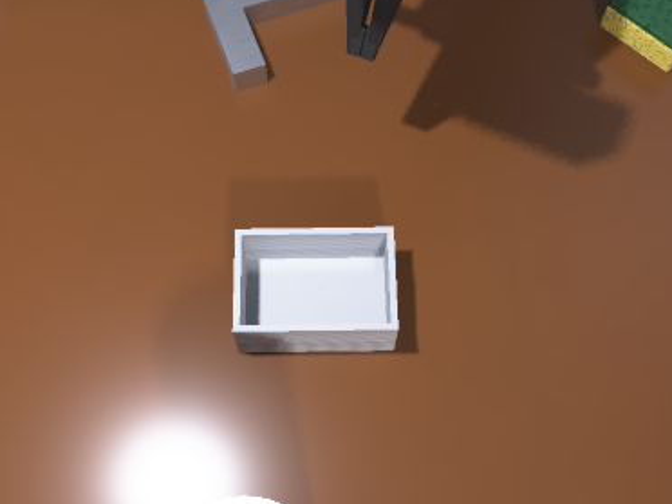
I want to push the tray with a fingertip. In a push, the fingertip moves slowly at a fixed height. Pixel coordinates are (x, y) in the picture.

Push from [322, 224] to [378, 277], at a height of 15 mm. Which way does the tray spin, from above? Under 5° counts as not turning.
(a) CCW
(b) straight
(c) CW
c
